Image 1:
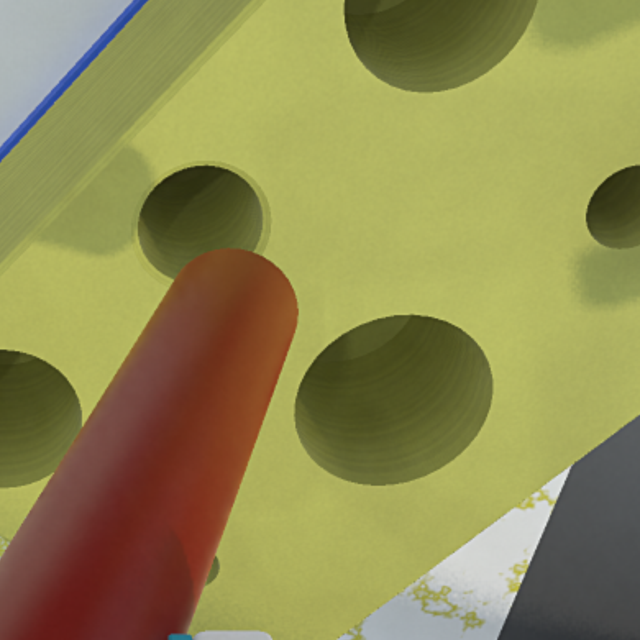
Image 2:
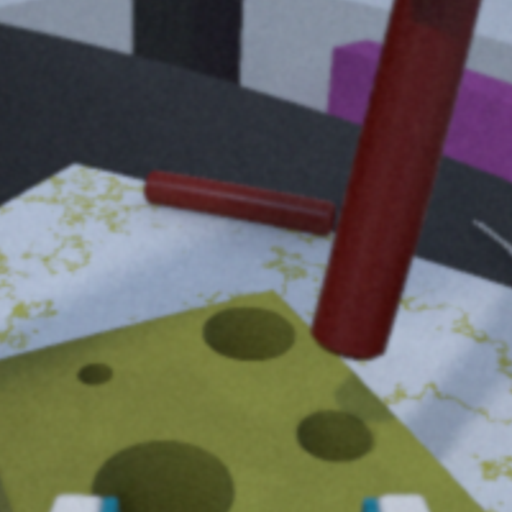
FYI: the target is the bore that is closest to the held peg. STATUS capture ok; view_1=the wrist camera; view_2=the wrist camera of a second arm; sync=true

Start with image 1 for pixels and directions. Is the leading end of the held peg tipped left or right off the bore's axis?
right

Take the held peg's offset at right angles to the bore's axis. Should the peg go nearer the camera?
Yes

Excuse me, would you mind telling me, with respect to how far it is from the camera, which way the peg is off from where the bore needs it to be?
Too far from the camera

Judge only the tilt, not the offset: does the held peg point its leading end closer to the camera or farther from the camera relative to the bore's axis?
farther

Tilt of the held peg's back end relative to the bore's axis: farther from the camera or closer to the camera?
closer

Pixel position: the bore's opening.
(201, 228)

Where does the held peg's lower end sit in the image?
(234, 307)

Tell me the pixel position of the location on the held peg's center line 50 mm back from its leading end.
(164, 450)

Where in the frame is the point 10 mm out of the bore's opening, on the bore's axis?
(207, 251)

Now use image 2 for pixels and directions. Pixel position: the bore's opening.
(335, 432)

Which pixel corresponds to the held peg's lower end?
(345, 347)

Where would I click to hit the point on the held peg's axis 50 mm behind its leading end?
(397, 157)

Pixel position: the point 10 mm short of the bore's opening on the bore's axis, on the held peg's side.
(339, 405)

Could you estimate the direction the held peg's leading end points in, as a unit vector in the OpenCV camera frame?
[-0.21, 0.88, 0.42]

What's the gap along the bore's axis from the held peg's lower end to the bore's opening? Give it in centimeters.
3.05 cm

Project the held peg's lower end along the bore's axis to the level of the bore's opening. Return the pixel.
(332, 435)

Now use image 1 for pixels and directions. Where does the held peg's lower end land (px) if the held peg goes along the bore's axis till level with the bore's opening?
(210, 231)

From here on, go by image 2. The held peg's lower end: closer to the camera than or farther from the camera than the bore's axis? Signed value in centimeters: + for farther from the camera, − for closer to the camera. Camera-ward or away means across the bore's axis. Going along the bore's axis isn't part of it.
-0.17
